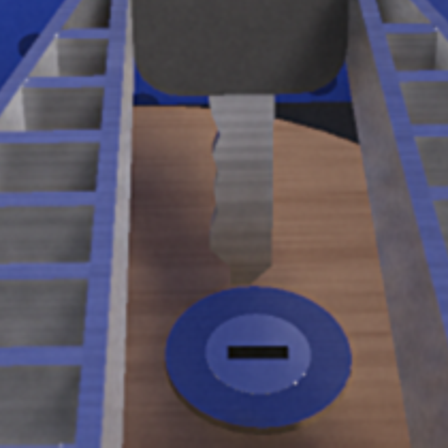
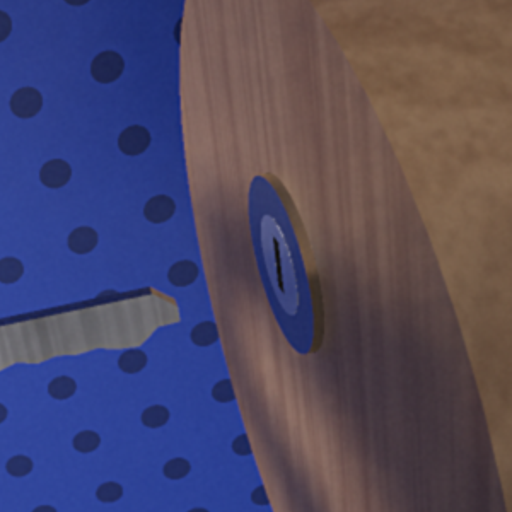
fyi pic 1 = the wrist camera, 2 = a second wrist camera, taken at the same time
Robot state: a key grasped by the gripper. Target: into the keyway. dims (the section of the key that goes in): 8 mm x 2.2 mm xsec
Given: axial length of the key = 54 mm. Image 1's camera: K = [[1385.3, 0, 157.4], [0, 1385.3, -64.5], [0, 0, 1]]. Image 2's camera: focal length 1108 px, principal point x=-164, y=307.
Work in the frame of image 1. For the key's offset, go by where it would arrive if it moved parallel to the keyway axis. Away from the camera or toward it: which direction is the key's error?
Toward the camera.
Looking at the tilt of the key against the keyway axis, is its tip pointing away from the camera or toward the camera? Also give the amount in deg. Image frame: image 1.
toward, 4 degrees
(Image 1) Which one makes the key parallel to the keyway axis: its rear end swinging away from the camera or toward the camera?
toward
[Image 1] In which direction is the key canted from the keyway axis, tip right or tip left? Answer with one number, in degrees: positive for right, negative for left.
0
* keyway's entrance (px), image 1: x=258, y=352
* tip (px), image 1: x=240, y=279
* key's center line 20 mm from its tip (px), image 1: x=239, y=149
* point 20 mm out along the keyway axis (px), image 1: x=259, y=239
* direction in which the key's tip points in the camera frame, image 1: [0.03, 0.90, 0.44]
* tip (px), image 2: x=177, y=310
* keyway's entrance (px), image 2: x=278, y=264
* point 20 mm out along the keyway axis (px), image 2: x=131, y=300
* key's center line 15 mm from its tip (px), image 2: x=68, y=332
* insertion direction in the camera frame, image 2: [0.96, -0.24, -0.15]
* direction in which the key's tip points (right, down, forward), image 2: [0.96, -0.21, -0.20]
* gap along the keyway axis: 14.3 mm
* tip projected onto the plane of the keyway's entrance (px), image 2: x=283, y=284
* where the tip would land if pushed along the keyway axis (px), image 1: x=239, y=359
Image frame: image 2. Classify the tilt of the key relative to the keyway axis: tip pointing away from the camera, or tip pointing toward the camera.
toward
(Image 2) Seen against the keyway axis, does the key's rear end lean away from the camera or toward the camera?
away
